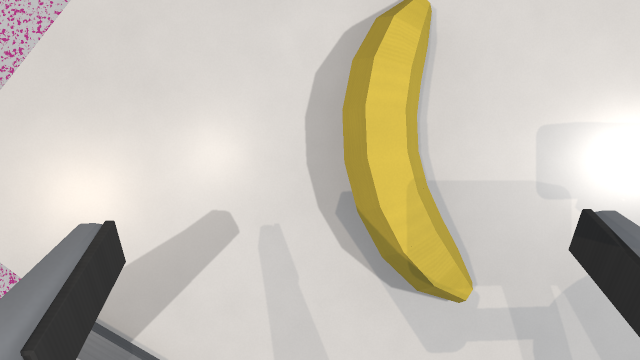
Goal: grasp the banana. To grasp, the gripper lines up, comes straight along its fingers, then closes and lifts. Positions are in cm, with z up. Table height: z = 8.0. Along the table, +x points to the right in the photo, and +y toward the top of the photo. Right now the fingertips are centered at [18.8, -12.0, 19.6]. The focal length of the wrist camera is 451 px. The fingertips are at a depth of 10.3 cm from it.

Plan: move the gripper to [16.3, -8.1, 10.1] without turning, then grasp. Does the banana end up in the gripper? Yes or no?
No

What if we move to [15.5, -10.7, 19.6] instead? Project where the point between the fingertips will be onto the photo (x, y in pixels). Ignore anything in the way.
[202, 175]

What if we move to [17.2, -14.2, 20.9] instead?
[273, 349]

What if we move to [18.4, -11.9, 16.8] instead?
[326, 220]

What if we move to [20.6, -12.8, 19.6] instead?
[428, 268]

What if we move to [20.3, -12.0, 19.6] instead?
[413, 234]

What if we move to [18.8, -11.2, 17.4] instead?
[343, 194]

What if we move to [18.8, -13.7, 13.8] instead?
[334, 260]
